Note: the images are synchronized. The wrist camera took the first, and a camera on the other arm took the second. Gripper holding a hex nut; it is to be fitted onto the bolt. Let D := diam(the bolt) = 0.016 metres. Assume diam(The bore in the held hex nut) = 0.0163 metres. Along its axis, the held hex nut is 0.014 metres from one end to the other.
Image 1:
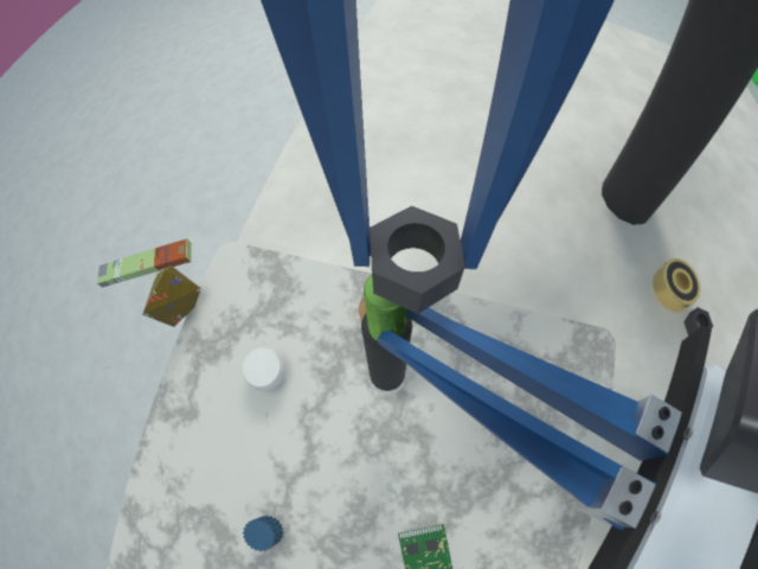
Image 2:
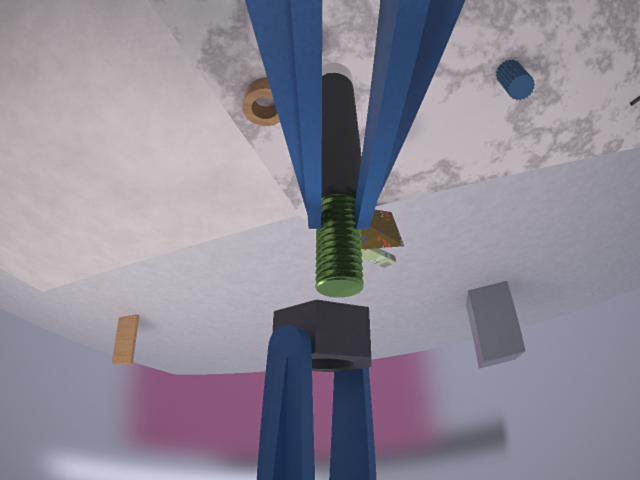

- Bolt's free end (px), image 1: [386, 288]
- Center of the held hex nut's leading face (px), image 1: [413, 270]
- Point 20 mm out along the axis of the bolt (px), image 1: [386, 256]
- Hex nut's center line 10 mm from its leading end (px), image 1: [415, 253]
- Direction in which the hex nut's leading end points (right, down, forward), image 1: [0.02, 0.47, 0.88]
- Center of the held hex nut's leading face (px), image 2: [324, 317]
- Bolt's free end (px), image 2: [339, 289]
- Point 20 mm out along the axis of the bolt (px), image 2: [340, 350]
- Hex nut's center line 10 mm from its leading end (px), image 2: [324, 351]
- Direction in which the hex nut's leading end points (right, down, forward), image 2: [0.01, -0.85, 0.53]
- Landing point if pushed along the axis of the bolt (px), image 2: [324, 280]
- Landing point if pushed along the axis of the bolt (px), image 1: [411, 288]
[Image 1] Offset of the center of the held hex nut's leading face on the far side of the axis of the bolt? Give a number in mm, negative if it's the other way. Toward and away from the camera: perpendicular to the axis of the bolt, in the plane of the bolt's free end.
0.6
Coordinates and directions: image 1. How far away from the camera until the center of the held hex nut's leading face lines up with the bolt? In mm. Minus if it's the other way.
-0.6
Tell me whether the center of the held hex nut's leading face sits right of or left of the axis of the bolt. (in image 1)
Right
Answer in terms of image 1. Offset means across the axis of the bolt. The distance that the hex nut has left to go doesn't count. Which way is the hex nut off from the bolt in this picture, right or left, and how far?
Right, 8.5 mm
